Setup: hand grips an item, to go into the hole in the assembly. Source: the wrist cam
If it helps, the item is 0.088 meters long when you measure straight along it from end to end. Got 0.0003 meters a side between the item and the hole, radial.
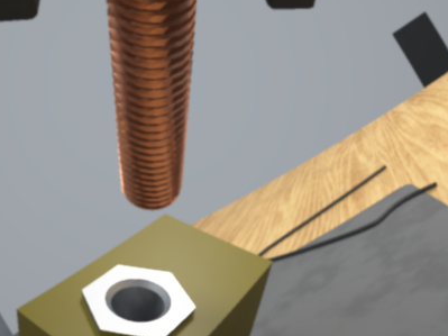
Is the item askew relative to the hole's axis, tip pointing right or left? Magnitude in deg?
Right, 3°
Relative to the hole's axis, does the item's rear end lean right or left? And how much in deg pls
Left, 3°
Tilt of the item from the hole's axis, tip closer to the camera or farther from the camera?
Farther
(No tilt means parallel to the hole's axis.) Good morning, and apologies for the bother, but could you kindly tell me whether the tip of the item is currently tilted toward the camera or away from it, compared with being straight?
Away
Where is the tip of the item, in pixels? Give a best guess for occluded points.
(151,185)
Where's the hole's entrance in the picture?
(138,299)
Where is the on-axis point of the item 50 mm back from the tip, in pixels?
(151,40)
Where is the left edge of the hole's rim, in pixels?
(111,296)
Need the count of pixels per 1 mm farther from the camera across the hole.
2.2
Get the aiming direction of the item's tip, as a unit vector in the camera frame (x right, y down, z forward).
[0.00, 0.70, 0.72]
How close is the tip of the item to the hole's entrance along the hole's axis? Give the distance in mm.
41.1 mm
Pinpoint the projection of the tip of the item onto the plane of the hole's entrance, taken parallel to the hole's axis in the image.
(138,299)
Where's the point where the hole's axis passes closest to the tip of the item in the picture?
(151,185)
